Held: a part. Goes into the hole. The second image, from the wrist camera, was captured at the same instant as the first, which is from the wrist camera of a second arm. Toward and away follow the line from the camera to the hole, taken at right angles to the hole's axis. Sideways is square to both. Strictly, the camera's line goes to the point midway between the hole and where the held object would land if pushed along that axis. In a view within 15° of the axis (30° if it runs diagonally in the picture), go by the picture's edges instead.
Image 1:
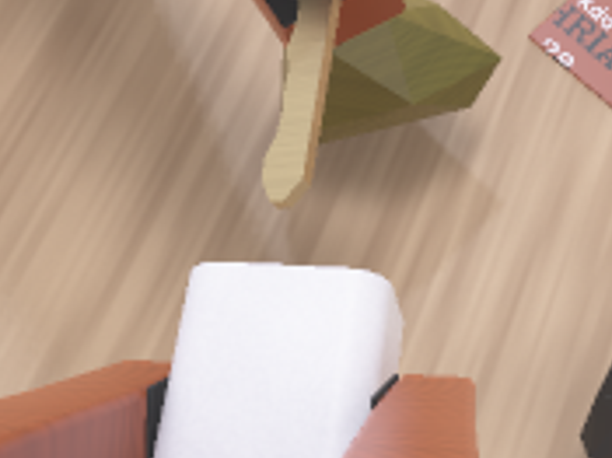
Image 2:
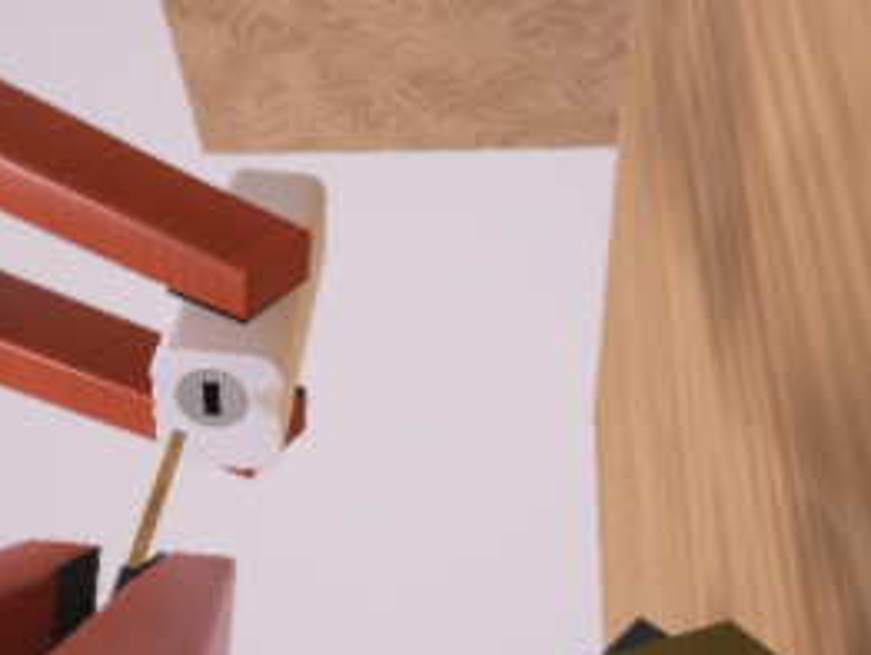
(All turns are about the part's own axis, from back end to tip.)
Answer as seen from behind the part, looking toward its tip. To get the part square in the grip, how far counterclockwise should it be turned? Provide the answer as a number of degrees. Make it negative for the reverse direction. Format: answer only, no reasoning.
18
